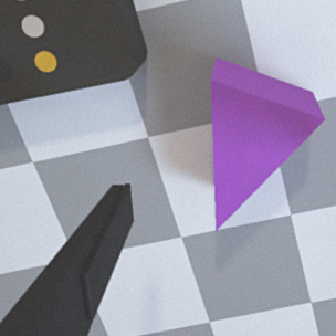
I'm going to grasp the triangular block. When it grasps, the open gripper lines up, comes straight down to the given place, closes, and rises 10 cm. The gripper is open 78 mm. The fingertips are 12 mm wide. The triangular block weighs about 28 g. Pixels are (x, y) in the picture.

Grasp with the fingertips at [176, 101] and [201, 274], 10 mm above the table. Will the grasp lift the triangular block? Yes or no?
No
